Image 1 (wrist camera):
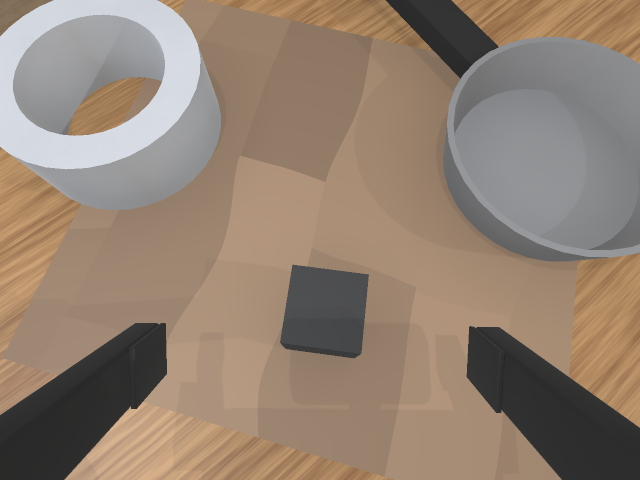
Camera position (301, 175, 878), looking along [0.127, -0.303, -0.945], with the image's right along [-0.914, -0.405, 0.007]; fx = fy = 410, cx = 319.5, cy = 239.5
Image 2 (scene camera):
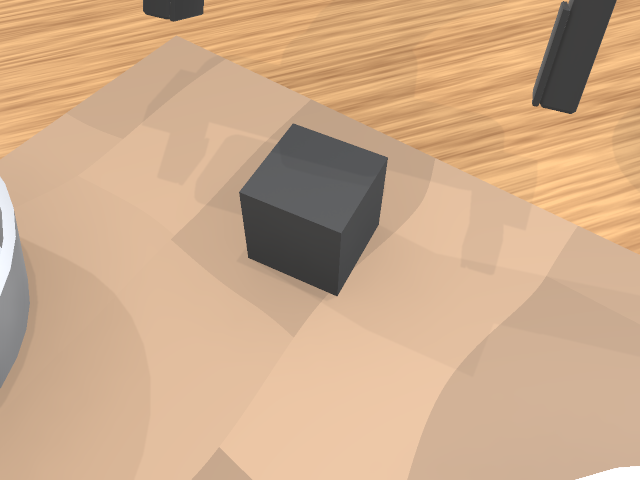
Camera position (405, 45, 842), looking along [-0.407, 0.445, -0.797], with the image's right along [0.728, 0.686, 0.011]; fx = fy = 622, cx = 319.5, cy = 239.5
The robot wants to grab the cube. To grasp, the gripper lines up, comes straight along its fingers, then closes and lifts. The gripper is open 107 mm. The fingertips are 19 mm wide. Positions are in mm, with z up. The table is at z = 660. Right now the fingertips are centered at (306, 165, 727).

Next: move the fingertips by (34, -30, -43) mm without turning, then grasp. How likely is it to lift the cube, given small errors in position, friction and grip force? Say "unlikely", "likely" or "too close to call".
likely

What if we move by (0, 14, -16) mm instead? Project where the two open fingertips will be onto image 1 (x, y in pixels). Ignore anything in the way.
(161, 386) and (442, 389)

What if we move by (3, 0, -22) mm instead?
(180, 350) and (442, 353)

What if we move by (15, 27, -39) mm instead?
(135, 400) and (385, 403)
